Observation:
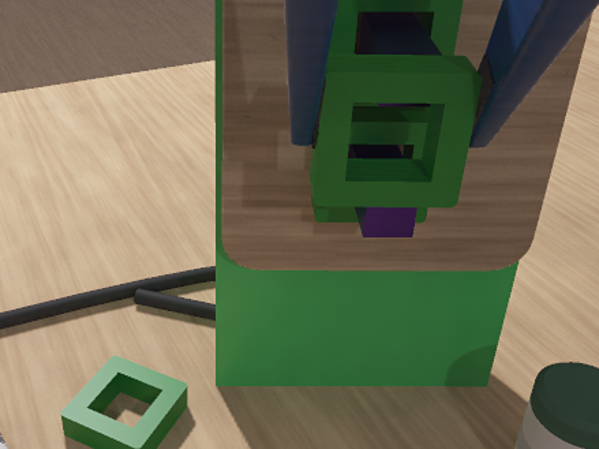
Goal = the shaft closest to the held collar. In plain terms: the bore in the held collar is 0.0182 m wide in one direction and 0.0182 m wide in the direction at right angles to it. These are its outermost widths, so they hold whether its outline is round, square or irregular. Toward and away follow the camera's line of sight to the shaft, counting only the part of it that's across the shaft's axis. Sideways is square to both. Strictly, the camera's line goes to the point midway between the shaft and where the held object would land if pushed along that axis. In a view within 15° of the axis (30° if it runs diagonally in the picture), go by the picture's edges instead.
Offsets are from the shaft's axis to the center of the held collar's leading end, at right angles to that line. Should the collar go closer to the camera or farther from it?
Closer
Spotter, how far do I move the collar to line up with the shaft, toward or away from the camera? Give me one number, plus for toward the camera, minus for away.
+2.7 mm
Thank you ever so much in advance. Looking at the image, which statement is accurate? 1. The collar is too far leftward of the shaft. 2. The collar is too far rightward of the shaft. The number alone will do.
1
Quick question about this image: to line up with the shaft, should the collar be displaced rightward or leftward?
It should be displaced rightward.
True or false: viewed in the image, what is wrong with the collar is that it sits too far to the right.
False
